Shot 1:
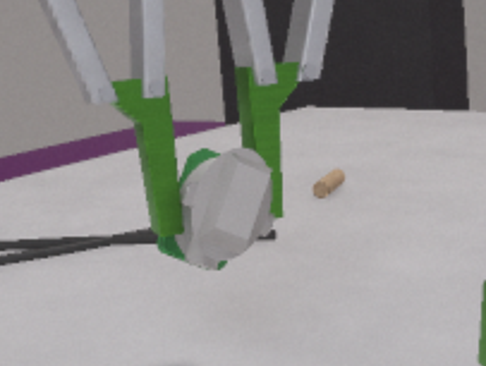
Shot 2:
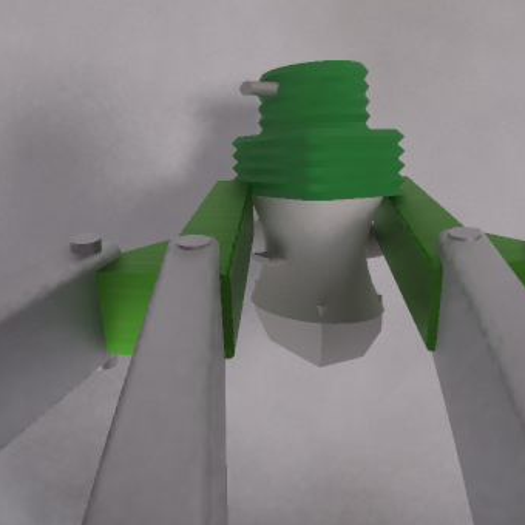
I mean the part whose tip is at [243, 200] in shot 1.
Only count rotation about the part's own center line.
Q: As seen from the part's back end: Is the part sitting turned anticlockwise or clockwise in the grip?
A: Anticlockwise
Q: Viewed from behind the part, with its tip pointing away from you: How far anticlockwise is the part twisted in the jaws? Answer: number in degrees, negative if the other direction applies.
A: 29
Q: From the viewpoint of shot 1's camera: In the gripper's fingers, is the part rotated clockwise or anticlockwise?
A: Clockwise
